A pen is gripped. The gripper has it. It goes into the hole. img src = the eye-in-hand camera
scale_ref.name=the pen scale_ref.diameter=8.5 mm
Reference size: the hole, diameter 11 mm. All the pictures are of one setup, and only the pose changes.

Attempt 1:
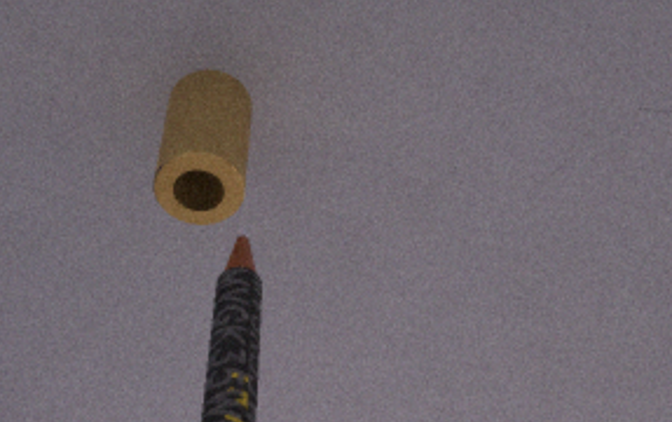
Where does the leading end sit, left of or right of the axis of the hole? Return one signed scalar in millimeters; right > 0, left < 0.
10
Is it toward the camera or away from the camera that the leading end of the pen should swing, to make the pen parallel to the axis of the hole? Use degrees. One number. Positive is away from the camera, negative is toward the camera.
-10
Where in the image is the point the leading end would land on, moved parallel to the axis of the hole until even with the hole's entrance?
[246, 190]
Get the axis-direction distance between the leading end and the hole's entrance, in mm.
11 mm

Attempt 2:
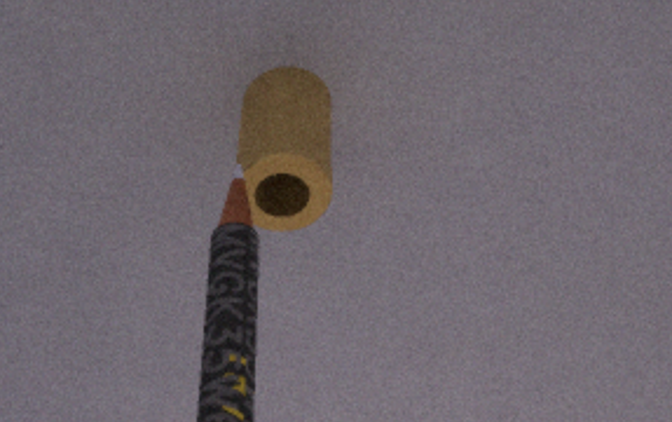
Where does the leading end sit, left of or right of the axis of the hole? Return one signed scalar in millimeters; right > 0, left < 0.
-9
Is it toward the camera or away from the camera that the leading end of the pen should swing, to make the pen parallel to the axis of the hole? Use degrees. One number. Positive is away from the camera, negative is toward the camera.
1
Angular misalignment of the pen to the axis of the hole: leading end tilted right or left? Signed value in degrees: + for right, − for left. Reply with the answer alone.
-2
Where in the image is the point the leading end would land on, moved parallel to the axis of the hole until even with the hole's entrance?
[239, 156]
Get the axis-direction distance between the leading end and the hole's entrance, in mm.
3 mm

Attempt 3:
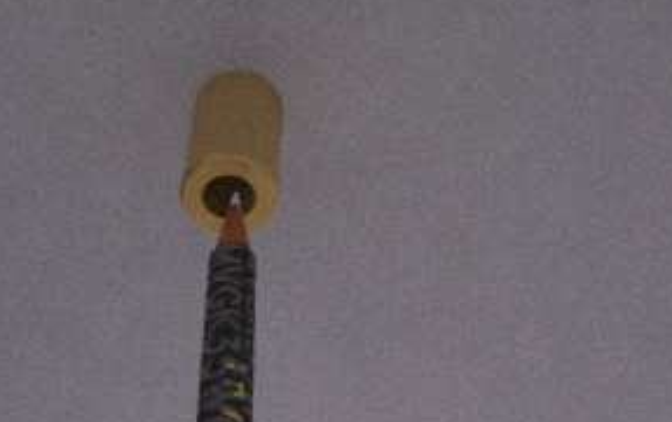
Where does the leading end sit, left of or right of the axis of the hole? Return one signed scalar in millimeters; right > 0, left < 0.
1
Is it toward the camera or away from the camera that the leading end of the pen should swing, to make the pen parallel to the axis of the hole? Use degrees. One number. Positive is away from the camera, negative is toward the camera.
-3
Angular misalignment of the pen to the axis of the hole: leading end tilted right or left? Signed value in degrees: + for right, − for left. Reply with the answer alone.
-2
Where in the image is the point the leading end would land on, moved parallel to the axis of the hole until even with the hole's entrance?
[236, 188]
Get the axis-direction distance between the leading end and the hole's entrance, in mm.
2 mm

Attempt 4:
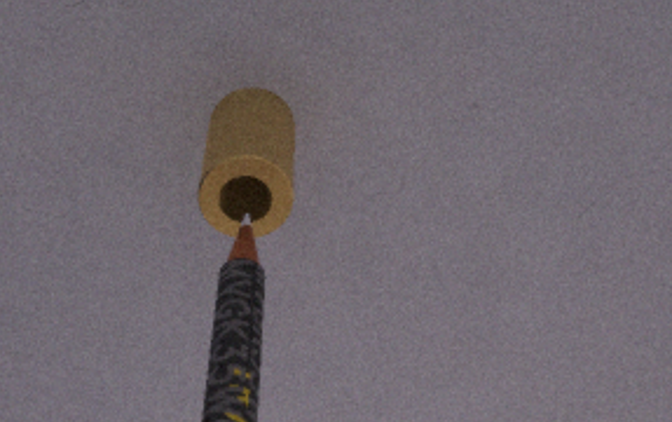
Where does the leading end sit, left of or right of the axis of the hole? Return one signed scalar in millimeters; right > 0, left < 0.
1
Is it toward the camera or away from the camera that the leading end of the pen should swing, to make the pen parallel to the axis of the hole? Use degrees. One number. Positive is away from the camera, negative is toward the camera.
0
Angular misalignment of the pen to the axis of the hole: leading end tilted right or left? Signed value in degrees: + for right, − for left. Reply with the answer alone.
0
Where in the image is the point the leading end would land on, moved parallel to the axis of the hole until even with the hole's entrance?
[248, 201]
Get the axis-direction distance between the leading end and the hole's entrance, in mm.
5 mm

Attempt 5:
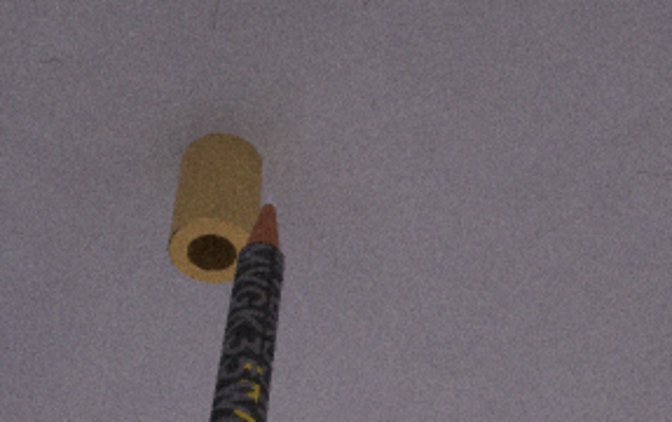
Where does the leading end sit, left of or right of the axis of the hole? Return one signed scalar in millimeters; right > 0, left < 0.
11
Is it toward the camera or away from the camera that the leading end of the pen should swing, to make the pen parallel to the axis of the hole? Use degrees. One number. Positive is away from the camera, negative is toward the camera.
-3
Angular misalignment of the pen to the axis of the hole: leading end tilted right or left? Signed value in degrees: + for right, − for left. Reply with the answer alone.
3
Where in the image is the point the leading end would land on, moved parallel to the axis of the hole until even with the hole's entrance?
[271, 181]
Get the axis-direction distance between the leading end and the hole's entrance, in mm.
3 mm

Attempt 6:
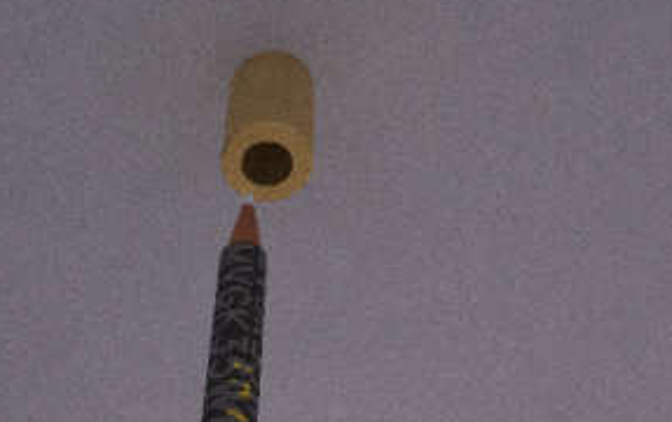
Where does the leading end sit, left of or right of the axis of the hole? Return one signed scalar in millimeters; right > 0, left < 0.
-3
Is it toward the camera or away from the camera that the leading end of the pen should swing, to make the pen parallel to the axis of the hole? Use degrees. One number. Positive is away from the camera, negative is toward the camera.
0
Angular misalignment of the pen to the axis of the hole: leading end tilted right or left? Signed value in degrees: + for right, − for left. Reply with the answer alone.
0
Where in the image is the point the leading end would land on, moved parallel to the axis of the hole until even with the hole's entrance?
[253, 145]
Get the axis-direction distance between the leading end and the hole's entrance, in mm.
16 mm

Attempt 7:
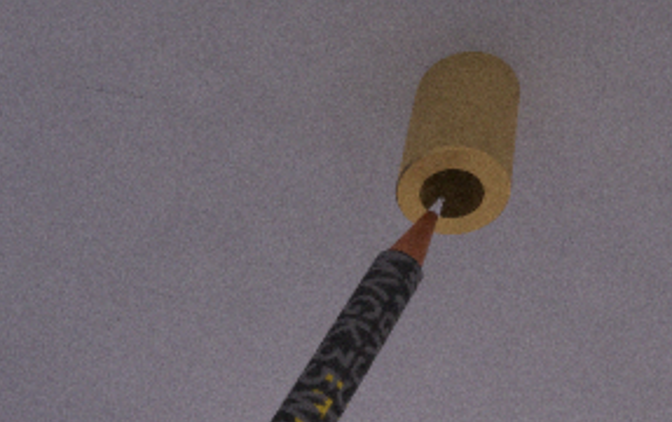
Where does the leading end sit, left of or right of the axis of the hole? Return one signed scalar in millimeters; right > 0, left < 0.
-2
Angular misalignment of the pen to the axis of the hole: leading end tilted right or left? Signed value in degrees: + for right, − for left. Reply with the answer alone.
15
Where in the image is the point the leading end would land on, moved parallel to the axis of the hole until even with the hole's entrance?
[441, 198]
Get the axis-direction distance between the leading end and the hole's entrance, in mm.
0 mm

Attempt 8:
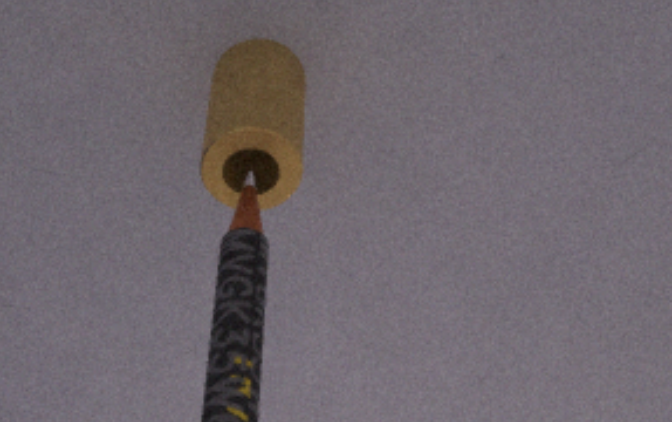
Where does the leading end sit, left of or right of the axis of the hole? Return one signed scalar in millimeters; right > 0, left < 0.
0
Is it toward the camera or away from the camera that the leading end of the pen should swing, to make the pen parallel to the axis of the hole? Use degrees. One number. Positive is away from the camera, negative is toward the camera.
0
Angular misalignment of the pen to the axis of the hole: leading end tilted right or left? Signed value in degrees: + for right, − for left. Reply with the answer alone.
0
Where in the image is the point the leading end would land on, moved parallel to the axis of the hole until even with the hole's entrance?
[250, 172]
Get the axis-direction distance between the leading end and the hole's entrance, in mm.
0 mm
